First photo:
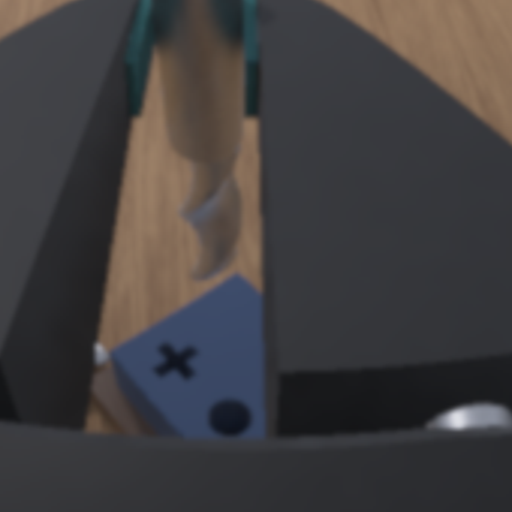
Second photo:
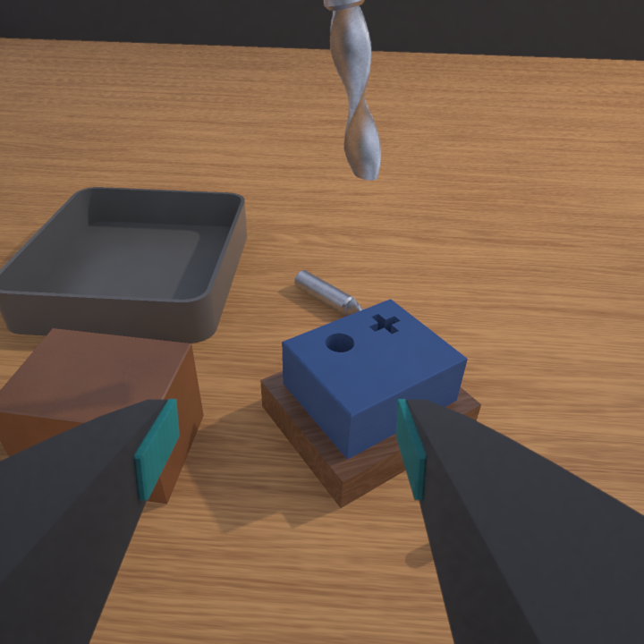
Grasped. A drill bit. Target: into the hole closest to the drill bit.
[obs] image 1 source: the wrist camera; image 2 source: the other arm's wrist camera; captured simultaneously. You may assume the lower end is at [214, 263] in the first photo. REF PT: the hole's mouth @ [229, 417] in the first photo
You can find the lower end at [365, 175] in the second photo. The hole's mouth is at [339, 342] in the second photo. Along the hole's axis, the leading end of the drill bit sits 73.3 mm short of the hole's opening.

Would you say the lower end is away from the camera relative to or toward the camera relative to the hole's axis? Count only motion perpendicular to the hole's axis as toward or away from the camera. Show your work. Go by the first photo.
The first photo: lower end at [214, 263], hole at [229, 417]
The second photo: lower end at [365, 175], hole at [339, 342]
Let g be the gap along the axis, d the offset away from the first photo's camera, and s the offset to the right in the first photo
s ≈ -3.3 mm
In the first photo it looks 33.9 mm out along the axis: 0.4 g + 0.92 d + 0.02 s = 33.9
In the second photo it looks 58.1 mm out along the axis: 0.76 g - 0.01 d - 0.65 s = 58.1
Solving: g = 73.7 mm, d = 4.9 mm
Answer: away
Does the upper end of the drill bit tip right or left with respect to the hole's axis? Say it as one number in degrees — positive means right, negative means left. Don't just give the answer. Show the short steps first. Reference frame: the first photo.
Lower end at [214, 263]
50 mm back along its center line: [205, 138]
If it were straight, that would be at [211, 95]
The difference has a component of 4.9 px left
At about 6.05 px/mm, that's 4.9 / 6.05 = 0.8 mm
Its upper end leans asin(0.8 / 50) = 1° that way, so its lower end points right
Answer: -1
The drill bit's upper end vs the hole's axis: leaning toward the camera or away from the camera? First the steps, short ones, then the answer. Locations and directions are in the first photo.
Lower end at [214, 263]
50 mm back along its center line: [205, 138]
If it were straight, that would be at [211, 95]
The difference has a component of 38.9 px toward the camera
At about 4.15 px/mm, that's 38.9 / 4.15 = 9.4 mm
Its upper end leans asin(9.4 / 50) = 11° that way, so its lower end points away from the camera
Answer: toward
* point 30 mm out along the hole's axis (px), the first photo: [230, 373]
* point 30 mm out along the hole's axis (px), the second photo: [343, 284]
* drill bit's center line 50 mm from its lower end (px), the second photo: [346, 9]
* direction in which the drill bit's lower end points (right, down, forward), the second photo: [0.17, 0.79, 0.59]
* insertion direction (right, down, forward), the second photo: [-0.02, 0.78, 0.62]
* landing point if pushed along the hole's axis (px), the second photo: [352, 338]
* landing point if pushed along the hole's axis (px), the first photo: [217, 401]
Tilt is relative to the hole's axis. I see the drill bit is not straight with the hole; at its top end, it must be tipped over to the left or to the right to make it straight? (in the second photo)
It must be tipped to the right.
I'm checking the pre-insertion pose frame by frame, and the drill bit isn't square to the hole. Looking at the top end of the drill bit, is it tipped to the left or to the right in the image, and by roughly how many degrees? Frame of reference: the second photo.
To the left, about 11°
